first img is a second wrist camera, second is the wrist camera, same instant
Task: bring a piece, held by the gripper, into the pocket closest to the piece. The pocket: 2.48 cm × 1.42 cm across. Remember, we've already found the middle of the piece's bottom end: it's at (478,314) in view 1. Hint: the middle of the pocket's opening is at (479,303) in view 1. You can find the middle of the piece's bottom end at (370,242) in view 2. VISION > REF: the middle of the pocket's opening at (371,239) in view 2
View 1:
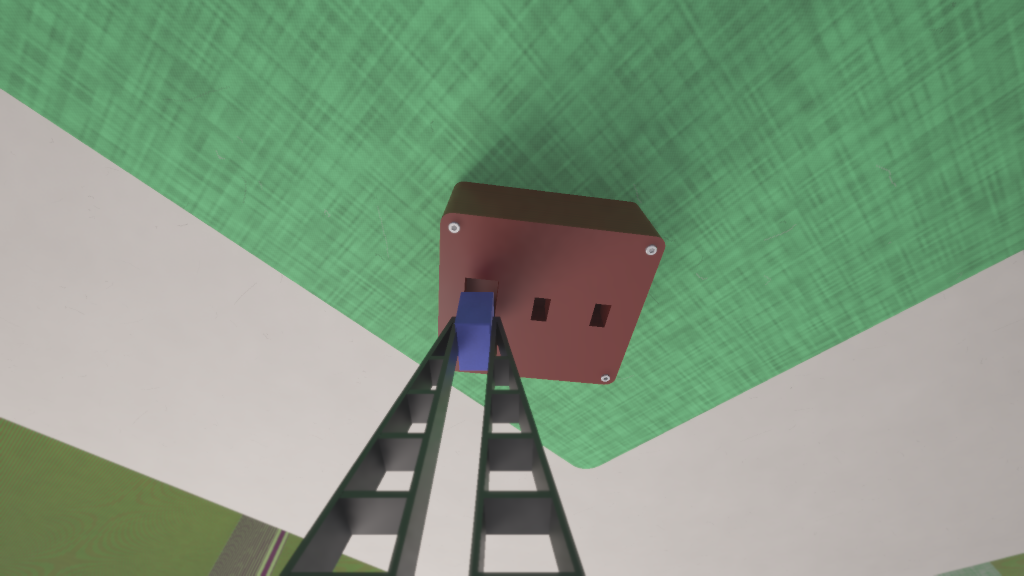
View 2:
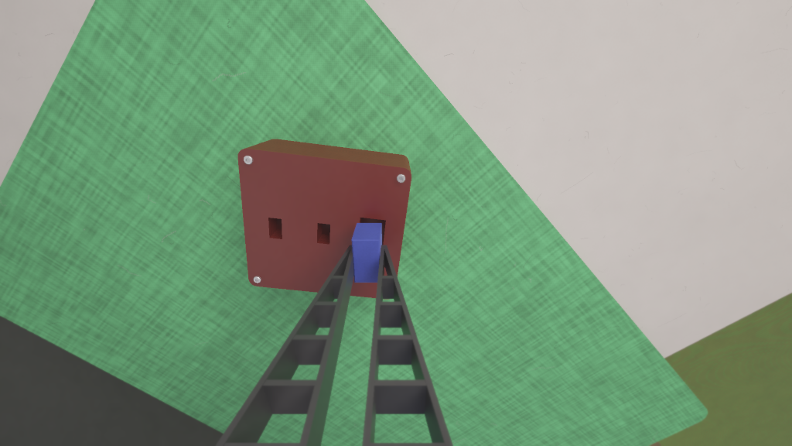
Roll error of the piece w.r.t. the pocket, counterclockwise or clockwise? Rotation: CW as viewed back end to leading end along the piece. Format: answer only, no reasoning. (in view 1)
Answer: Counterclockwise
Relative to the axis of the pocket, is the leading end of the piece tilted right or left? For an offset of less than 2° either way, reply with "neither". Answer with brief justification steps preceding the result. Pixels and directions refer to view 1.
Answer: Leading end at (478,314)
20 mm back along its center line: (474,346)
If it were straight, that would be at (474,346)
The difference has a component of 0.2 px right
At about 2.65 px/mm, that's 0.2 / 2.65 = 0.1 mm
Its back end leans asin(0.1 / 20) = 0° that way
=> neither
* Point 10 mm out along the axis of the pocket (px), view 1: (478,317)
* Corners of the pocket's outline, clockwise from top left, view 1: (465,277), (499,281), (493,327), (462,324)
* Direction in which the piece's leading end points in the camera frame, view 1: [0.00, -0.56, 0.83]
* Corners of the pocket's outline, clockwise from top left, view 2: (360,217), (385,220), (381,259), (356,256)
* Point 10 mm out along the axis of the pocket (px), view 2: (369,247)
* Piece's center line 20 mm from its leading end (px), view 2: (366,260)
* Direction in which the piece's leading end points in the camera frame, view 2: [0.00, -0.39, 0.92]
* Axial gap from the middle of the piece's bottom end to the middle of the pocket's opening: 6.5 mm
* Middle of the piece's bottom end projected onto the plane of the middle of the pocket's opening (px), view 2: (371,237)
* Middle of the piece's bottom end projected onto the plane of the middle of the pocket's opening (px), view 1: (479,305)
